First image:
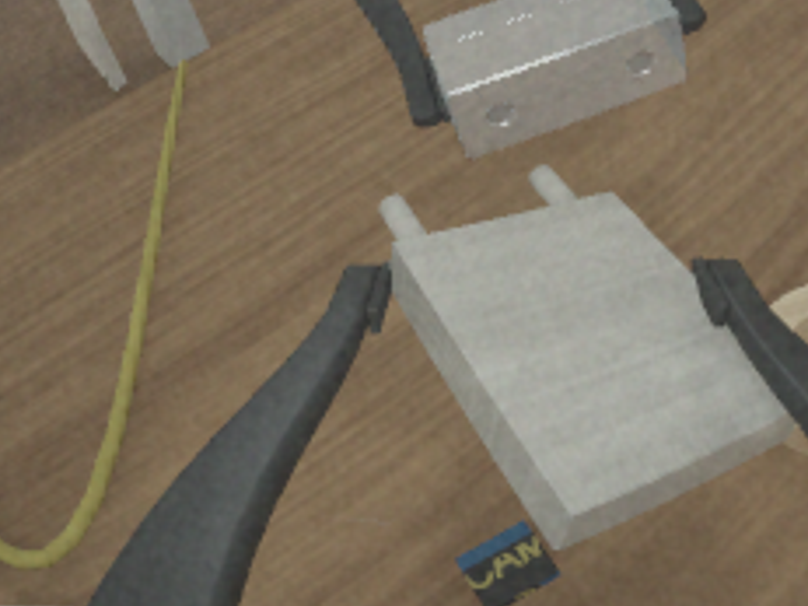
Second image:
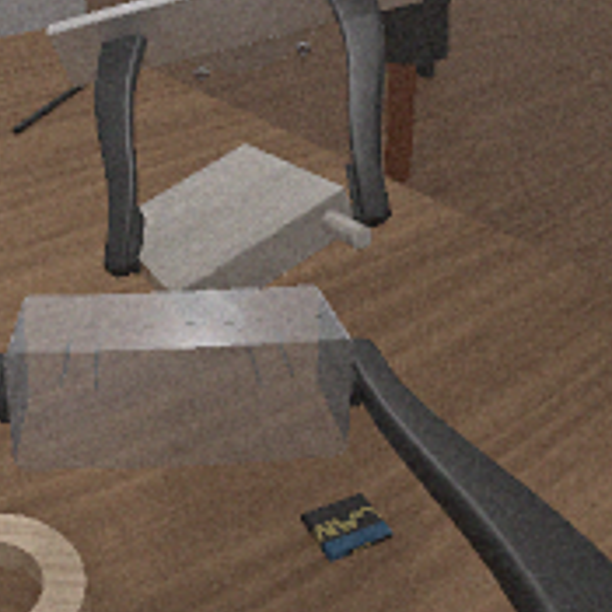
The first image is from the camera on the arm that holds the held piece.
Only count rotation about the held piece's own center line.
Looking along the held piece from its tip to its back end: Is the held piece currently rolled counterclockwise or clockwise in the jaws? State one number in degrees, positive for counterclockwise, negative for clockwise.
10.2
